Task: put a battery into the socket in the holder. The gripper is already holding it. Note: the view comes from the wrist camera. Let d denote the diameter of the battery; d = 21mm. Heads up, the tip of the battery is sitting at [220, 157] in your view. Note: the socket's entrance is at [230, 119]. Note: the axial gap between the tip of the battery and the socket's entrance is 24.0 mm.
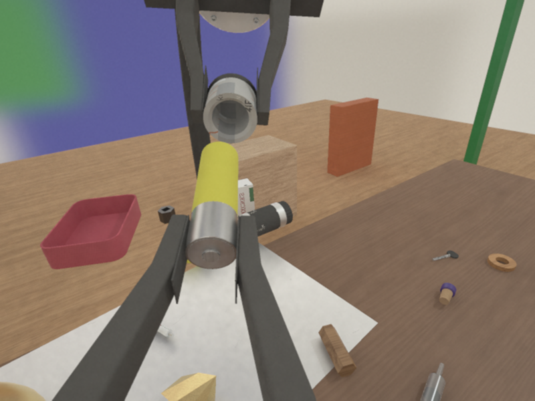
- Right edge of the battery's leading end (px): [238, 159]
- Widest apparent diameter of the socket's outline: 38 px
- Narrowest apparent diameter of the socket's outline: 35 px
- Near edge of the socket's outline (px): [232, 101]
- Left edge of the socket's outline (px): [211, 116]
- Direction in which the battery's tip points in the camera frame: [-0.07, -0.67, 0.74]
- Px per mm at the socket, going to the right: 1.7
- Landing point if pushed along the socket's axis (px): [222, 137]
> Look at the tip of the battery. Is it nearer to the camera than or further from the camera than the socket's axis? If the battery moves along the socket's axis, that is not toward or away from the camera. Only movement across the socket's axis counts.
Further
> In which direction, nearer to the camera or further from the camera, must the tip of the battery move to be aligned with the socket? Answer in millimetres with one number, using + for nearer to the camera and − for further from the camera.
12.9
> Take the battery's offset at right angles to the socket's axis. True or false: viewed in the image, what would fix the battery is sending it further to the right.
True
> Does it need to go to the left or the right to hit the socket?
right
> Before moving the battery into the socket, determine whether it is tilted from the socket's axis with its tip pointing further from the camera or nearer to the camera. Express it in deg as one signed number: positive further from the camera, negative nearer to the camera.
-3
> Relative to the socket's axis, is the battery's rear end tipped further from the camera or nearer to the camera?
Further
